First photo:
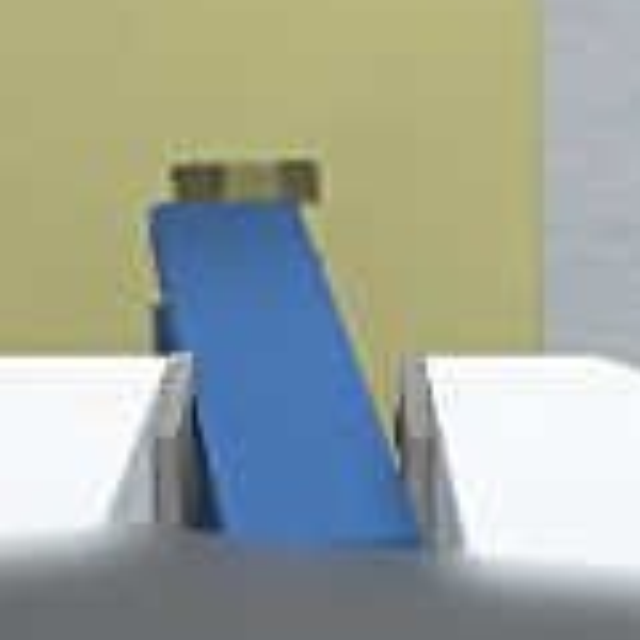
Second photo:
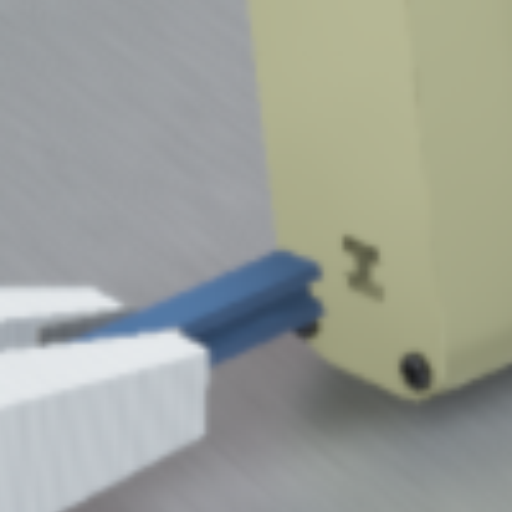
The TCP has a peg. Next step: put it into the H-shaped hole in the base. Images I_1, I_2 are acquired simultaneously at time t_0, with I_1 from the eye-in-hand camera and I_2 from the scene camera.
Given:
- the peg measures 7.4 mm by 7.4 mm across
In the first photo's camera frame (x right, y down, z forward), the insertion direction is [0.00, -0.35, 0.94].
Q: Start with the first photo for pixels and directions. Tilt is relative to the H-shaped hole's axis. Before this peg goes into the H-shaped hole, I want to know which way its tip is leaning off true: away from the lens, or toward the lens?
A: Away from the lens
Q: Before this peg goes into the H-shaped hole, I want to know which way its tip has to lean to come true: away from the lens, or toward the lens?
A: Toward the lens
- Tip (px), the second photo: (302, 282)
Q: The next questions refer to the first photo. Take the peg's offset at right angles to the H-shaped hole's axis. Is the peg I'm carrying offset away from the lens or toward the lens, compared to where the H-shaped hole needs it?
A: It's offset toward the lens.
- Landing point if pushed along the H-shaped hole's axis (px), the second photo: (358, 259)
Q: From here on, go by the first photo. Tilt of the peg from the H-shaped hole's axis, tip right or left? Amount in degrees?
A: 6.5° left
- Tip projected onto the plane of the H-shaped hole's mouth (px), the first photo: (228, 213)
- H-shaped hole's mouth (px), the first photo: (247, 231)
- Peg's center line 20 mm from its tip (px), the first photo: (263, 409)
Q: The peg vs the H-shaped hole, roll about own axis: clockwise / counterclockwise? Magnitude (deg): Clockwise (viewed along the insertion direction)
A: 1.8° clockwise
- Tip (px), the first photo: (224, 272)
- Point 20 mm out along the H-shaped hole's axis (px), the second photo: (238, 320)
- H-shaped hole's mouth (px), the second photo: (363, 268)
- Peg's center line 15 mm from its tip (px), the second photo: (216, 320)
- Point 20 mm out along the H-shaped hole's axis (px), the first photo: (238, 372)
